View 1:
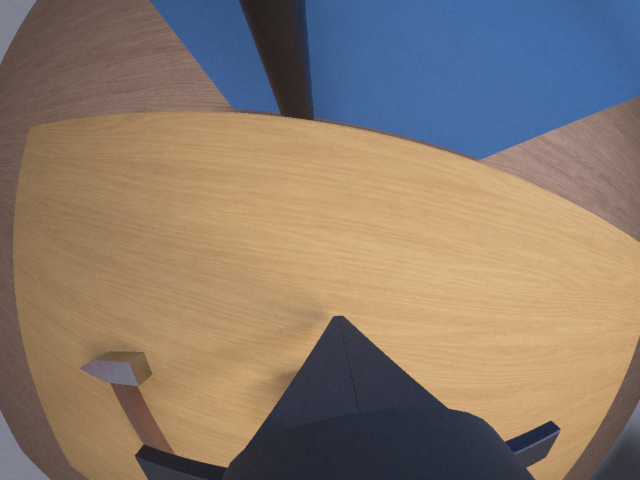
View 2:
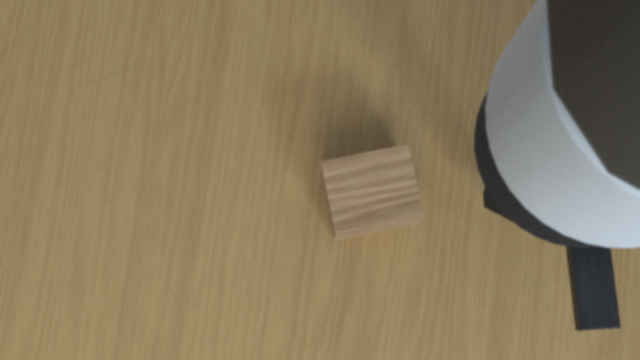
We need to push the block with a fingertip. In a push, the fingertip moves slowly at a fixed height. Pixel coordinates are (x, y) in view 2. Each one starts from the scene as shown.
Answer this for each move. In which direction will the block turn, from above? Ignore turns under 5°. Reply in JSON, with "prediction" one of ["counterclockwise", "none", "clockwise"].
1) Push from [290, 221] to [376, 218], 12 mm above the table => {"prediction": "counterclockwise"}
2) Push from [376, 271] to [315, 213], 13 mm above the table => {"prediction": "clockwise"}
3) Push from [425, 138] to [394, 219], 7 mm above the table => {"prediction": "clockwise"}
